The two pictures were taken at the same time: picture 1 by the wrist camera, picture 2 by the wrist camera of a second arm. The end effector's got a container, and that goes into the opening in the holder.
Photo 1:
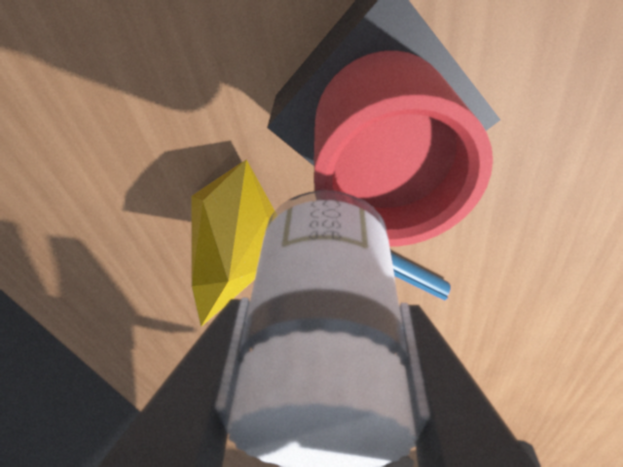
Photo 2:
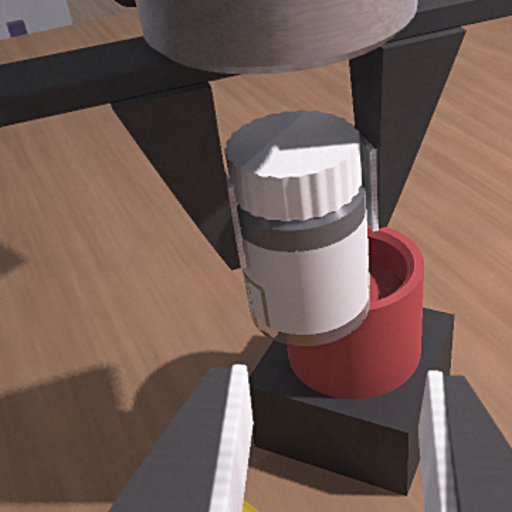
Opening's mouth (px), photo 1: [400, 183]
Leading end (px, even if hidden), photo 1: [325, 235]
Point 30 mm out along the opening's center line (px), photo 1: [426, 266]
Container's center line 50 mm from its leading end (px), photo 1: [321, 416]
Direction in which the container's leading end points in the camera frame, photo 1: [0.05, -0.67, 0.74]
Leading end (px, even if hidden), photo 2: [310, 307]
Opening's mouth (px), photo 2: [350, 263]
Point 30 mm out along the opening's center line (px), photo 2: [347, 181]
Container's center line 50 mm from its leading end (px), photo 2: [293, 157]
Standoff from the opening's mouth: 2 mm
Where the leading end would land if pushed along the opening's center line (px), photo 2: [310, 312]
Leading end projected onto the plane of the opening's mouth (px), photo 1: [325, 231]
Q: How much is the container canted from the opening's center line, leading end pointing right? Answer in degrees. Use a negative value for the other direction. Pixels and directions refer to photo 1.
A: 2
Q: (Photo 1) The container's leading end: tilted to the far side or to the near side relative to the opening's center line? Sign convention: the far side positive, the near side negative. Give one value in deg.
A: -1
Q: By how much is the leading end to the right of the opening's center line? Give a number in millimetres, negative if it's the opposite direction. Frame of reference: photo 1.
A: -22
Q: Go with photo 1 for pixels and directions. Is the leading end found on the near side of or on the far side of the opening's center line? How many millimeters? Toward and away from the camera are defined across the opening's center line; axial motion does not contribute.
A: Far side, 13 mm
